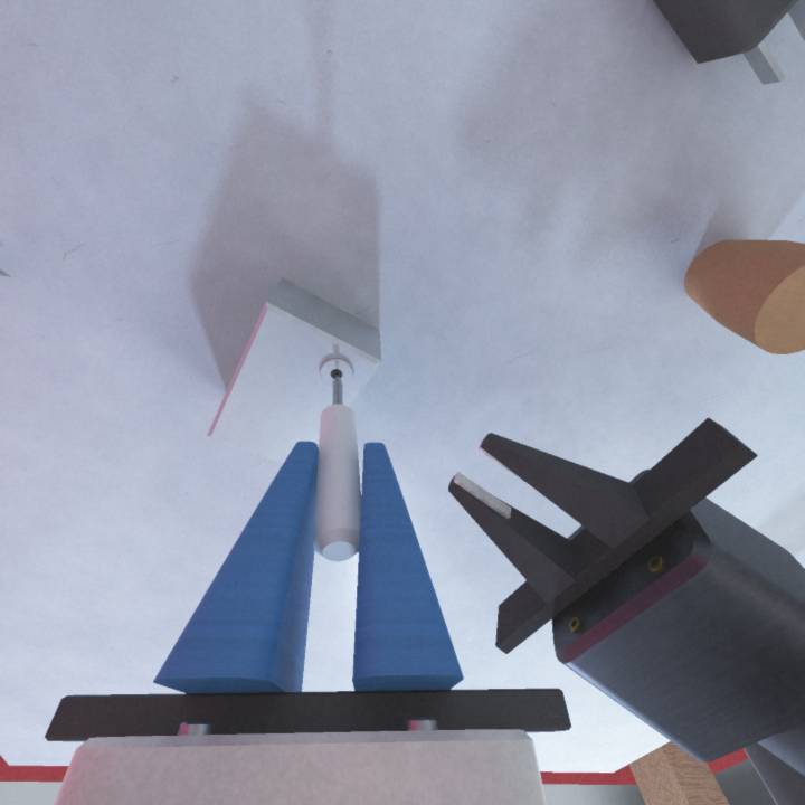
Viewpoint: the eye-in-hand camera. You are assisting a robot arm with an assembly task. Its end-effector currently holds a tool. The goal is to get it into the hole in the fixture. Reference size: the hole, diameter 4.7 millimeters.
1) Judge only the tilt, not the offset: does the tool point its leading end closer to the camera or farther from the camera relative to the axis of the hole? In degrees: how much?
closer, 0.7 degrees

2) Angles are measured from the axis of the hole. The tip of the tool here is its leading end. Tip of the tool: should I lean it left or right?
Right.

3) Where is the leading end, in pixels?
(337, 375)

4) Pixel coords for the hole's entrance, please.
(336, 374)

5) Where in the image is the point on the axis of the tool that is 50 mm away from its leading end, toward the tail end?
(338, 471)

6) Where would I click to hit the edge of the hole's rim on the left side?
(330, 373)

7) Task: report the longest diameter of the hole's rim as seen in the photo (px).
12 px

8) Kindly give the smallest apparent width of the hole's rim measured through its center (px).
11 px

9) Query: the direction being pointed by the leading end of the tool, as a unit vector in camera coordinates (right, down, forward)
[-0.12, -0.57, 0.81]

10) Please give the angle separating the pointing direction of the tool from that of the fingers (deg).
14.0 degrees

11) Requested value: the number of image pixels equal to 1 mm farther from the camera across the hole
2.3

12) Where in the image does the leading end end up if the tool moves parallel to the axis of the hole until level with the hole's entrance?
(337, 373)
